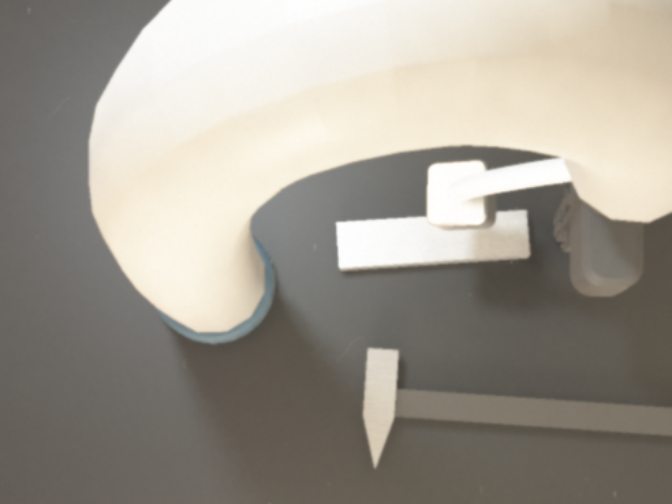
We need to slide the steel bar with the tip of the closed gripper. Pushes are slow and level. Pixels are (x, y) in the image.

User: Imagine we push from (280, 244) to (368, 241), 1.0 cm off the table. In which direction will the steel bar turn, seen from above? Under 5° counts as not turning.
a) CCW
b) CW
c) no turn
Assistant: c
